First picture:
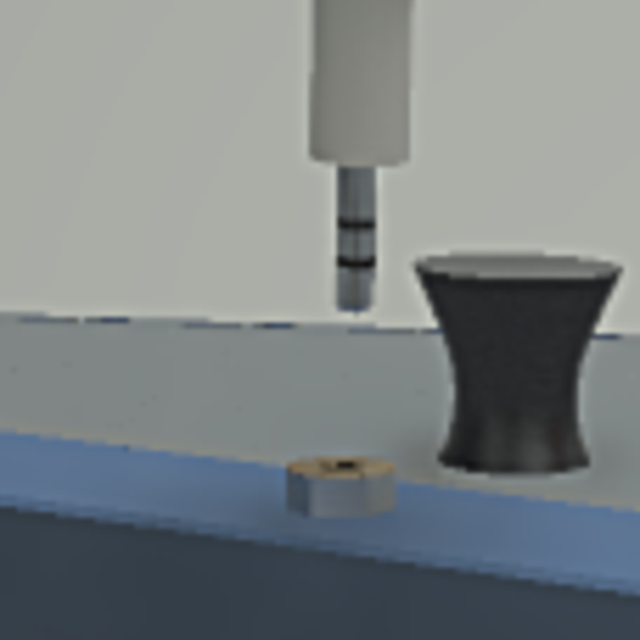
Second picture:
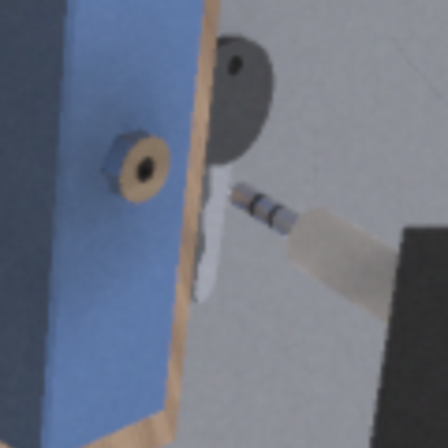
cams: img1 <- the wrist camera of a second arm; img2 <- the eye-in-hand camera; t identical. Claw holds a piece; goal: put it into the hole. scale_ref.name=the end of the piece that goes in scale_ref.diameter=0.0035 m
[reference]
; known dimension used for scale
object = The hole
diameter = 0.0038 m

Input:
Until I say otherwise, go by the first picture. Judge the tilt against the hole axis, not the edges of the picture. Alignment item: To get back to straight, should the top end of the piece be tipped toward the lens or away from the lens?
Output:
The top end should be tipped 6° away from the lens.
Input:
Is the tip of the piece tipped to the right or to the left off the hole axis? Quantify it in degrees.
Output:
left, 1°
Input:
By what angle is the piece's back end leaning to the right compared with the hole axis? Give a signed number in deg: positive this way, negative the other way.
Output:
1
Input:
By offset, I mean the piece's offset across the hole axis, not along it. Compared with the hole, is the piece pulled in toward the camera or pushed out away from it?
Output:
Pushed out
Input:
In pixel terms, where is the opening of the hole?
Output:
x=341, y=467
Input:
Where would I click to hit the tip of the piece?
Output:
x=354, y=309
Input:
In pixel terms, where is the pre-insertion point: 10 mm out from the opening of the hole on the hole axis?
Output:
x=342, y=358
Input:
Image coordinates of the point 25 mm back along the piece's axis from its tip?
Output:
x=362, y=33
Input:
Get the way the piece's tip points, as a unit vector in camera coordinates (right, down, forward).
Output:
[-0.09, 0.95, 0.29]
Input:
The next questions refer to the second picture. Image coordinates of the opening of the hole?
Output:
x=145, y=169
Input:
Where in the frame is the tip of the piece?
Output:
x=236, y=191
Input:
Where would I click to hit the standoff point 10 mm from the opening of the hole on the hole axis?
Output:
x=198, y=193
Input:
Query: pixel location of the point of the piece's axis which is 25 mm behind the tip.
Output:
x=370, y=273
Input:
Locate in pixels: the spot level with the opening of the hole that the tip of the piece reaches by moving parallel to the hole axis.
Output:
x=162, y=159
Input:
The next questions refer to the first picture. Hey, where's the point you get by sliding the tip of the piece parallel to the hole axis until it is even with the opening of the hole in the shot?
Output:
x=353, y=460
